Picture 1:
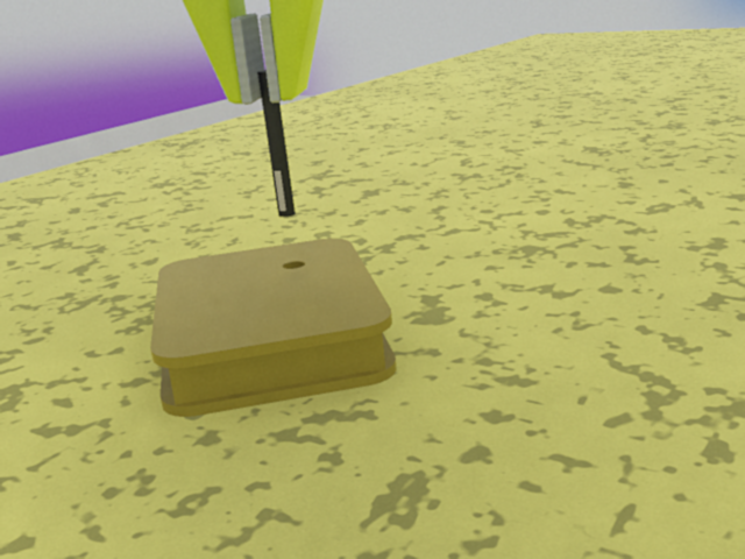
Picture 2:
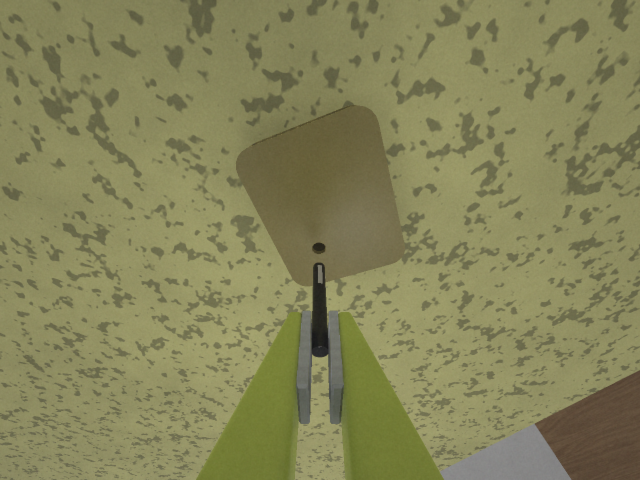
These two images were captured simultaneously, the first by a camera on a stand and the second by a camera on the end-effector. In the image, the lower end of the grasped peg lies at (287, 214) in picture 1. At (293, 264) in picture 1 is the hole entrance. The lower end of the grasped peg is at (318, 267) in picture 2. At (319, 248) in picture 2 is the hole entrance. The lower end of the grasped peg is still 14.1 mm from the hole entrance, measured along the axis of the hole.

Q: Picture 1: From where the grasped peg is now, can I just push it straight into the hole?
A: Yes. It's lined up and straight, so push it straight in.
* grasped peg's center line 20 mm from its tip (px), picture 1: (276, 139)
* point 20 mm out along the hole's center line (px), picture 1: (284, 192)
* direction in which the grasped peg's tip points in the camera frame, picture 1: [0.10, 0.93, 0.35]
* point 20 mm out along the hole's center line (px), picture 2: (318, 276)
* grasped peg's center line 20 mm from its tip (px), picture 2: (319, 304)
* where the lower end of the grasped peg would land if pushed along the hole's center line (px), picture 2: (319, 248)
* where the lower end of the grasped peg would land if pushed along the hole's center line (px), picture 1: (293, 265)
